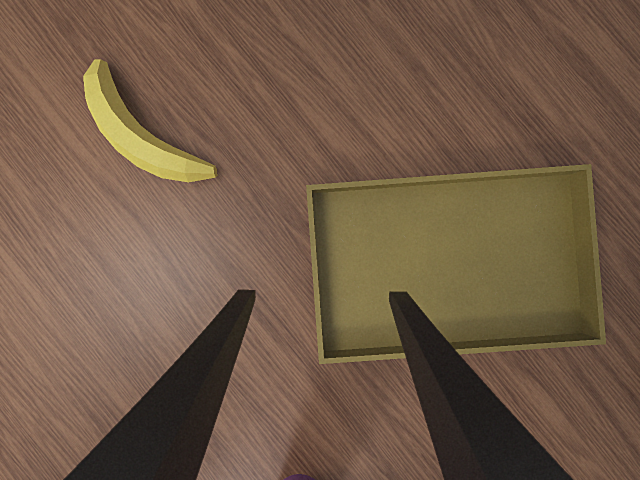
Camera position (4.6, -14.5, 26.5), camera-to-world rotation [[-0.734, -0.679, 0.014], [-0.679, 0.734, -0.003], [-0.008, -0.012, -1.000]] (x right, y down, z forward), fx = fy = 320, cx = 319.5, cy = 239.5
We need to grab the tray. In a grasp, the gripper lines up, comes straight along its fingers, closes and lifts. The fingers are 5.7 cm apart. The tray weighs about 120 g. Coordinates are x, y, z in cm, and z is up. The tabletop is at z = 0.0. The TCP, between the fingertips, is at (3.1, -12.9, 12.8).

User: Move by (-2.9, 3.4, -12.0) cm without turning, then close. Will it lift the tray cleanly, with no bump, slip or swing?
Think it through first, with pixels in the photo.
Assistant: Open fingertips: (284, 326) and (355, 327)
Their height above the table: 0.8 cm
Way in: clear.
The fingers overlap it by 1.2 cm from their tips.
Width at the pads: 0.4 cm
Once gripped, the pads press on it head-on.
Weight: about 120 g
Center of mass: (447, 262)
The pads can hold that.
Answer: Yes

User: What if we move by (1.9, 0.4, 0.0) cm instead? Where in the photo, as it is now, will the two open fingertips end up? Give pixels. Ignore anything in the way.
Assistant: (216, 269) and (349, 271)

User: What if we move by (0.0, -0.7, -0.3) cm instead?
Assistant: (267, 280) and (398, 282)
